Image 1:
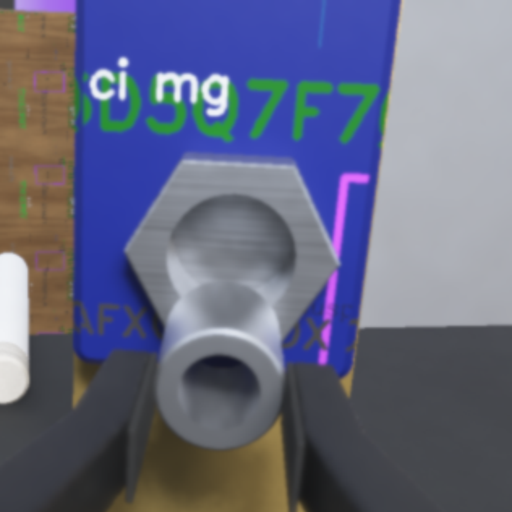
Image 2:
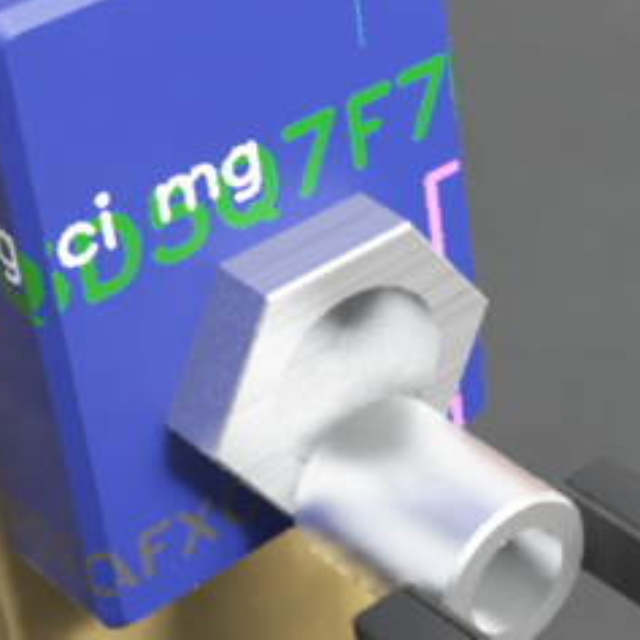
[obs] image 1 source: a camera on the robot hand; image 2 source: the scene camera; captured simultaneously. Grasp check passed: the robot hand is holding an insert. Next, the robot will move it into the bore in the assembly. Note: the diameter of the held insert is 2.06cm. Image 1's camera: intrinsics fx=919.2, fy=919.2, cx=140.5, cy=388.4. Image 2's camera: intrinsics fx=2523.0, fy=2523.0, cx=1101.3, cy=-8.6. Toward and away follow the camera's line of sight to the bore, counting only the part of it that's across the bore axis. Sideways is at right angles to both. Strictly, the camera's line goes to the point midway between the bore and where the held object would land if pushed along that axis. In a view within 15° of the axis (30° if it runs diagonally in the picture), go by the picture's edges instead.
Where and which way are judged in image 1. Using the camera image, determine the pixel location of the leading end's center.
(222, 336)

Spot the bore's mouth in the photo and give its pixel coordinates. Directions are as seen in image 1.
(231, 258)

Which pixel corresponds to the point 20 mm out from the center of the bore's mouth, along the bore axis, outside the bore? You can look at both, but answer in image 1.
(228, 291)

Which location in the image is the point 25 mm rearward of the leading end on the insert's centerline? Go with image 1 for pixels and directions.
(219, 389)

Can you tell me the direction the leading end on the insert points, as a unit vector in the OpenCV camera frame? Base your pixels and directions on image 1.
[0.10, -0.39, 0.92]

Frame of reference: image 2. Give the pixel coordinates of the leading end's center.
(369, 477)

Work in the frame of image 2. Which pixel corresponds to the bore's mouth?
(358, 377)

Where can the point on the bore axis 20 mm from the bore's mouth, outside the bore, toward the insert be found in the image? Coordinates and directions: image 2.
(470, 453)

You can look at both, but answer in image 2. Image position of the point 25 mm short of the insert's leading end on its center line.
(510, 575)

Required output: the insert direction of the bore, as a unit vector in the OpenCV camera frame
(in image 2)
[-0.78, -0.34, 0.53]

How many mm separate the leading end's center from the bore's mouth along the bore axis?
0.2 mm

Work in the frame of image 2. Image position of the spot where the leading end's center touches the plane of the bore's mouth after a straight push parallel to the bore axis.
(367, 476)

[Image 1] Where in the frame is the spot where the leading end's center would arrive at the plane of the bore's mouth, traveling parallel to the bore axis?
(222, 335)

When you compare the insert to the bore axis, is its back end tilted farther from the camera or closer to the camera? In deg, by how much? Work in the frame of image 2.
Farther, 0.4°

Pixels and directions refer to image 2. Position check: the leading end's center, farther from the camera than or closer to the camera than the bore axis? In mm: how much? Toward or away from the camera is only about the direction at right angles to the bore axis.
Farther, 11.7 mm

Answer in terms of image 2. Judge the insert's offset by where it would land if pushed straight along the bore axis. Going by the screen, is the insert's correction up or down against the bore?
The correction is up on the screen.

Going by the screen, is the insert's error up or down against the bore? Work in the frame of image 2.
The error is down on the screen.

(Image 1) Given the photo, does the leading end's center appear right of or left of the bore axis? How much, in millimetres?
Left, 0.6 mm

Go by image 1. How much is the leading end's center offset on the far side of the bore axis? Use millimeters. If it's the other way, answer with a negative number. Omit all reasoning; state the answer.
+14.4

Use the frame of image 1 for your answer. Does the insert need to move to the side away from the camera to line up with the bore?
No
